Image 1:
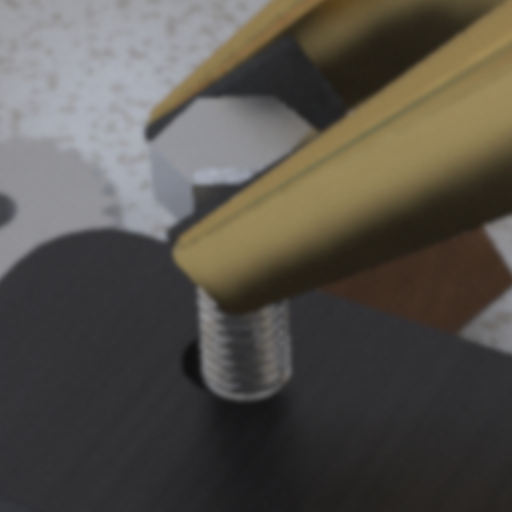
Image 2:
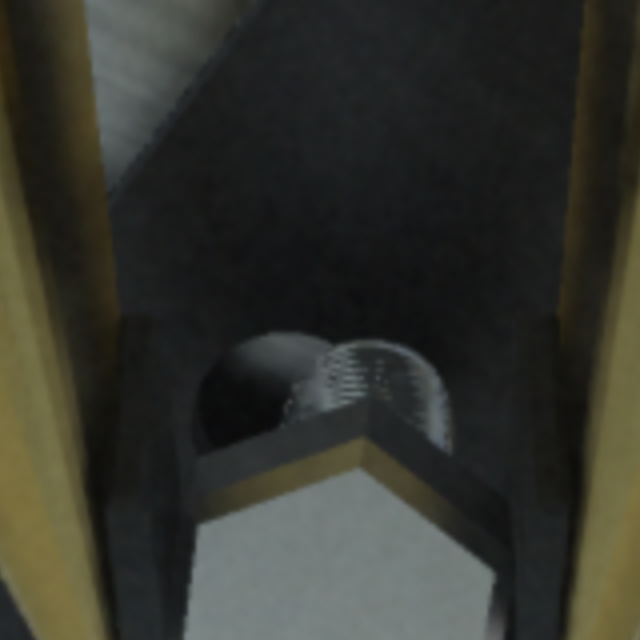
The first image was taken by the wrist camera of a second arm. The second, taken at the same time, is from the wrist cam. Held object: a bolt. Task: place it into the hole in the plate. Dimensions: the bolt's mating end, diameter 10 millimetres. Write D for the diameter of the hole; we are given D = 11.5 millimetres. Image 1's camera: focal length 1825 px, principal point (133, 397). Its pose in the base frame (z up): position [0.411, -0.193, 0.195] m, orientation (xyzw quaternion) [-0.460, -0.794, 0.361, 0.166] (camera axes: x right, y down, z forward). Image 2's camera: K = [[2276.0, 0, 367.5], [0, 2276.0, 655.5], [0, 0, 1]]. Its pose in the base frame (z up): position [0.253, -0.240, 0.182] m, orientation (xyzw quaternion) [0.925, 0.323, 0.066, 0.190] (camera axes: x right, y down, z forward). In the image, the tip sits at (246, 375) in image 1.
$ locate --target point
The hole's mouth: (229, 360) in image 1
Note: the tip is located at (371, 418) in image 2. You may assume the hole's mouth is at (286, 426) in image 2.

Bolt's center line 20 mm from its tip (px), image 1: (240, 231)
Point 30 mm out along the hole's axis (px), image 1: (220, 150)
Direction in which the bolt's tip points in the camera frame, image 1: [0.07, 0.76, 0.64]
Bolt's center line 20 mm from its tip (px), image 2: (350, 534)
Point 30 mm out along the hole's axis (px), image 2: (265, 615)
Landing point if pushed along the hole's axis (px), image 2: (371, 407)
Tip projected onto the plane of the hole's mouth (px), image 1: (247, 388)
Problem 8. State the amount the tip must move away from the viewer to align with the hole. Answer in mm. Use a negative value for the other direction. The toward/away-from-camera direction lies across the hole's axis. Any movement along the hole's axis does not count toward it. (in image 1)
4.9
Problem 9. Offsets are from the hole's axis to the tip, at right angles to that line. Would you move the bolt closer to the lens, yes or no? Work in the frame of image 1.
No
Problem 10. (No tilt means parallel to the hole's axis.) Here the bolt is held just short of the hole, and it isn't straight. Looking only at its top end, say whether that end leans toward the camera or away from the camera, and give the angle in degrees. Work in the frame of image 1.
Away from the camera, 3°
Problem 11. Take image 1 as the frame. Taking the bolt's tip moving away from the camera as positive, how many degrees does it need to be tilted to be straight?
3°
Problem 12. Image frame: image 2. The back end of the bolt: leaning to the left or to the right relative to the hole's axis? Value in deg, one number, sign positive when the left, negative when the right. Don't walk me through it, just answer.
3
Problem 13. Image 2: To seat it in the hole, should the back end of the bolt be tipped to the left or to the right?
right
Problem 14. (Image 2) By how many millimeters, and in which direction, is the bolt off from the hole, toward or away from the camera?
1.5 mm toward the camera
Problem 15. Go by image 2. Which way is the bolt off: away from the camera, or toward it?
toward
